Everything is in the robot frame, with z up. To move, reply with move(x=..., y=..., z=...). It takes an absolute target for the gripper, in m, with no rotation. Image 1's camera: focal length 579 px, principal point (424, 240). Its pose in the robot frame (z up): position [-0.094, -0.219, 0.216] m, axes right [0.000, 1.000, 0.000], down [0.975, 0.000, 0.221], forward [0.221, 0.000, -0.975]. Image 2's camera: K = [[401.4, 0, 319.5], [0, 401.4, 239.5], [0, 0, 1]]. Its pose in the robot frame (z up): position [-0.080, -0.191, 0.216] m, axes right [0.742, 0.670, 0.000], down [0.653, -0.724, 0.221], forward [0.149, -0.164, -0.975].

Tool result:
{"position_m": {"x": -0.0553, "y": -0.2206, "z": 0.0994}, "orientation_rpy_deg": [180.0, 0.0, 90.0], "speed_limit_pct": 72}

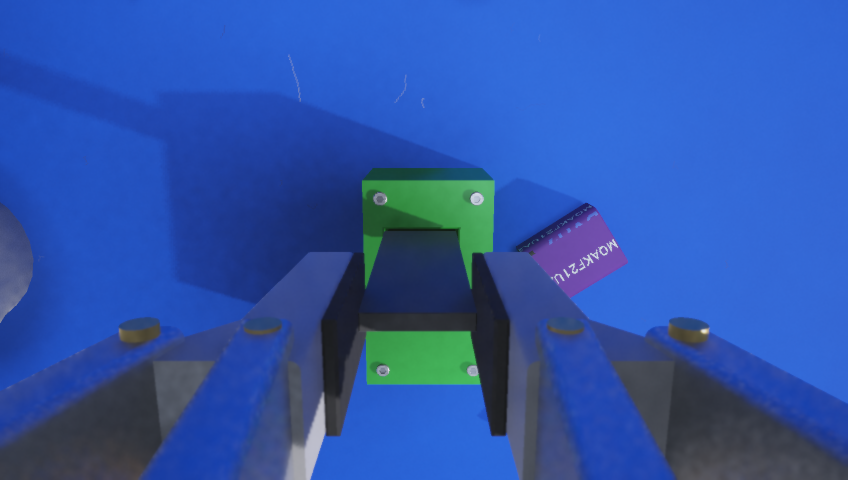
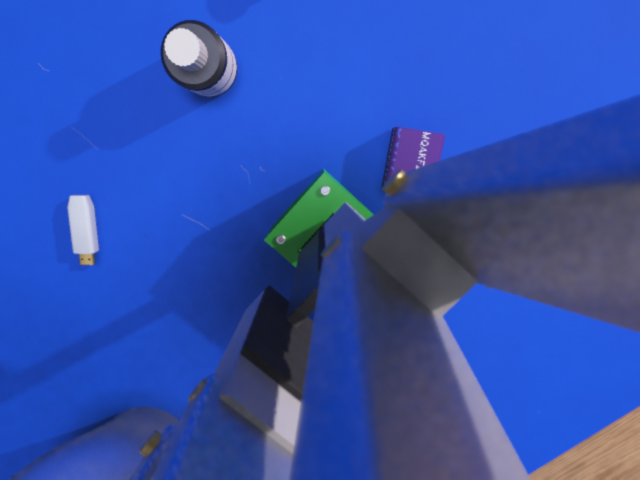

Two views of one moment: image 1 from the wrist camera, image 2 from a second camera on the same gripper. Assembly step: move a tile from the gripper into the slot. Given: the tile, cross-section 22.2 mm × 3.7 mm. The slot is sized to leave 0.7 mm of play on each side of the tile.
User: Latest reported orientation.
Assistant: [180.0, 0.0, 90.0]
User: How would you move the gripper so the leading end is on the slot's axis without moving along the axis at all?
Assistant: move(x=-0.0550, y=-0.2203, z=0.0994)
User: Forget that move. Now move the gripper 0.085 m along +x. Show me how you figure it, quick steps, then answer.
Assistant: Now at {"x": -0.0553, "y": -0.2206, "z": 0.0994}
Move by {"x": 0.0850, "y": 0.0000, "z": 0.0000}
x: -0.0553 + 0.0850 = 0.0297
y: -0.2206 + 0.0000 = -0.2206
z: 0.0994 + 0.0000 = 0.0994
So: move(x=0.0297, y=-0.2206, z=0.0994)
